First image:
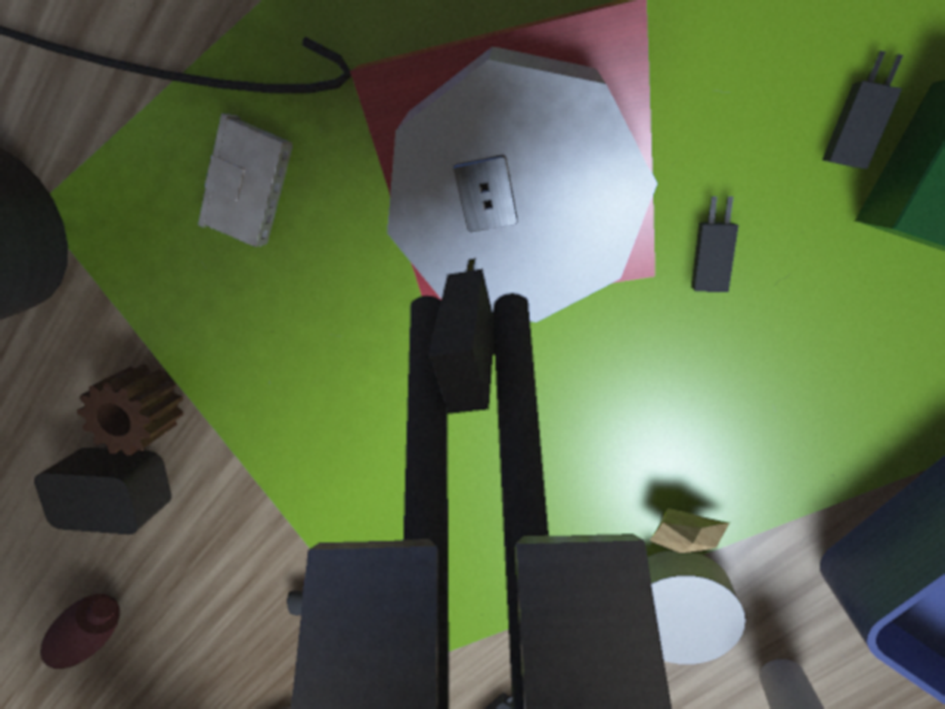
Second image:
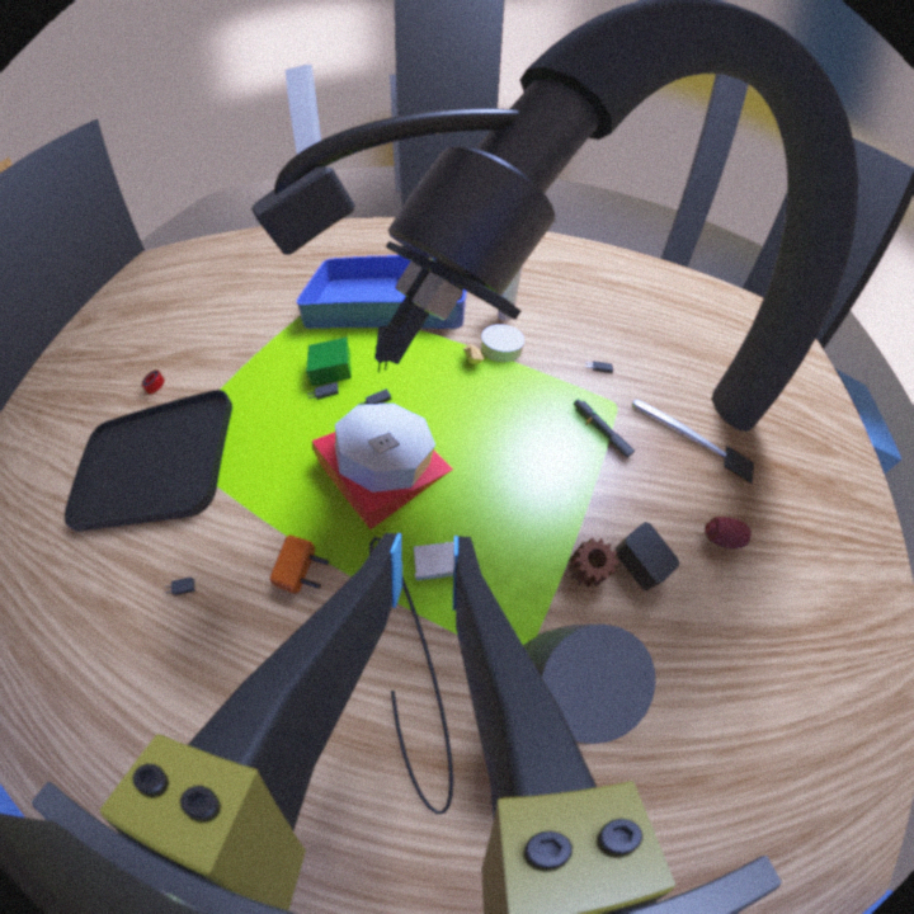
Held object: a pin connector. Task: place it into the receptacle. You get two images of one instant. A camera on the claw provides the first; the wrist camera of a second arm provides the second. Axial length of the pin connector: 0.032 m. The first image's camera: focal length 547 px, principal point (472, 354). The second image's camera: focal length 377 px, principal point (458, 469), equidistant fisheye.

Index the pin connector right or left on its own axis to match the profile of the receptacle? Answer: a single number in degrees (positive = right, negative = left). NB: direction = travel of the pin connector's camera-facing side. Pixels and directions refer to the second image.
0

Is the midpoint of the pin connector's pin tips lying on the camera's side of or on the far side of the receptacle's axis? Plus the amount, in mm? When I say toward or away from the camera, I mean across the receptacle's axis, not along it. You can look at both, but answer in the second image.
2.7 mm to the camera's side

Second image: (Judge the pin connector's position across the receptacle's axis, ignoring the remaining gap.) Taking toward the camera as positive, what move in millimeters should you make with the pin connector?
-2.7 mm

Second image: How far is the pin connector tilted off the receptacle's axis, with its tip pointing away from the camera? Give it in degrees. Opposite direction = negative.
0

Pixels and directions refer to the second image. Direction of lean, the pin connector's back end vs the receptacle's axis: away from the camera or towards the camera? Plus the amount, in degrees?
0°

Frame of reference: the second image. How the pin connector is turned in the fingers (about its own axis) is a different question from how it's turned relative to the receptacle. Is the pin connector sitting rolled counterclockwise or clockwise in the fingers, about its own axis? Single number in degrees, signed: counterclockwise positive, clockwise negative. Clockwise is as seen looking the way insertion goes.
11
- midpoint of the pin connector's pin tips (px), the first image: (475, 274)
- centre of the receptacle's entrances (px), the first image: (485, 196)
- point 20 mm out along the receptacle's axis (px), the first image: (481, 224)
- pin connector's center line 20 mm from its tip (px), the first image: (466, 336)
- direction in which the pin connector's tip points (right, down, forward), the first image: [0.08, -0.60, 0.80]
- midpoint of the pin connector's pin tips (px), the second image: (382, 371)
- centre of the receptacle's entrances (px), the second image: (384, 441)
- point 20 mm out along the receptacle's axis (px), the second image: (387, 421)
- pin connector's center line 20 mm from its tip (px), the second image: (386, 344)
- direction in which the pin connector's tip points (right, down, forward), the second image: [-0.25, 0.66, 0.70]
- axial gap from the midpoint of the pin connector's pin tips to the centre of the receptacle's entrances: 63.1 mm
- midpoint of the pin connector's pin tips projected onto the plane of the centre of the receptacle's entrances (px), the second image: (372, 442)
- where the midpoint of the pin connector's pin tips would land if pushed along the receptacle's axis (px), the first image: (491, 165)
